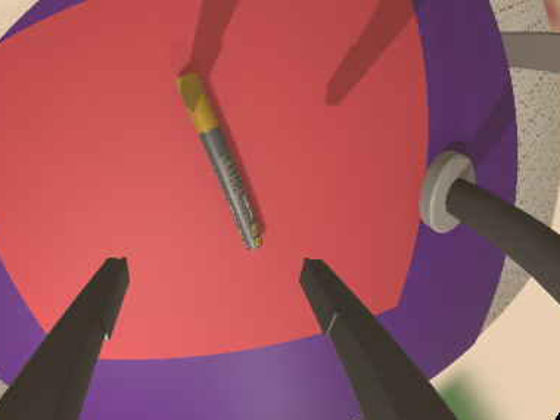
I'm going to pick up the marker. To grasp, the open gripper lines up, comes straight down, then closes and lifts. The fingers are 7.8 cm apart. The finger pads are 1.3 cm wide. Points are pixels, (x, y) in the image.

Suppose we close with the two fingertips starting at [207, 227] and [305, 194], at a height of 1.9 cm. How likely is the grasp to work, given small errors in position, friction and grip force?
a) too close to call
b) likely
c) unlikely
c
